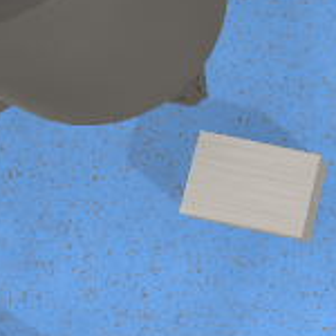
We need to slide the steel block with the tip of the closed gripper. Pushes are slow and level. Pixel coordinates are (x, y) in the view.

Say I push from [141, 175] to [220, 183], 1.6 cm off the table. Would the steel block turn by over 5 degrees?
No.

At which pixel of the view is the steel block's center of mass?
[256, 188]

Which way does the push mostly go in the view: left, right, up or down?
right
